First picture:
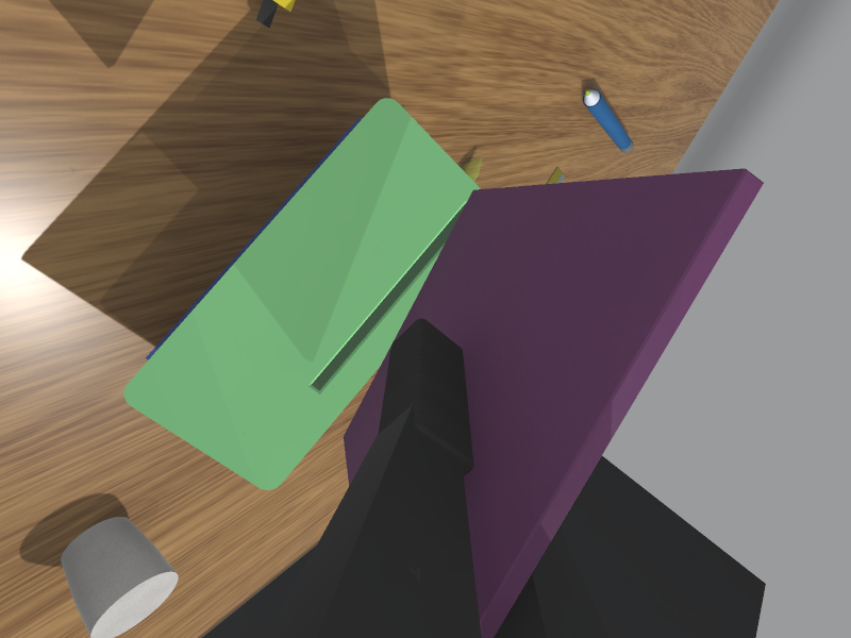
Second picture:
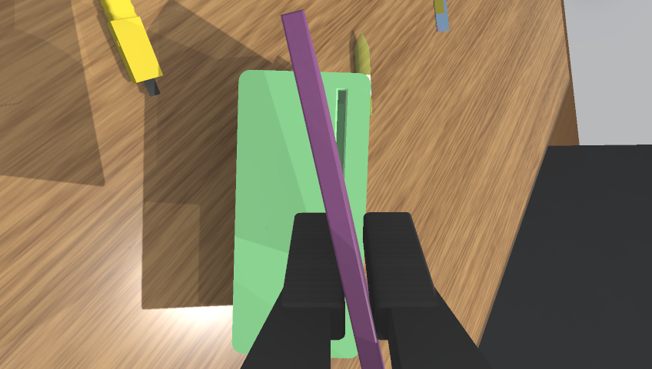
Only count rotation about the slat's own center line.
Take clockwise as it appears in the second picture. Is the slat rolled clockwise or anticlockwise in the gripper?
anticlockwise
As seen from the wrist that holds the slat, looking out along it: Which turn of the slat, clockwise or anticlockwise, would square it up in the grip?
clockwise
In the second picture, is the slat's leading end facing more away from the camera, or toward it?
away
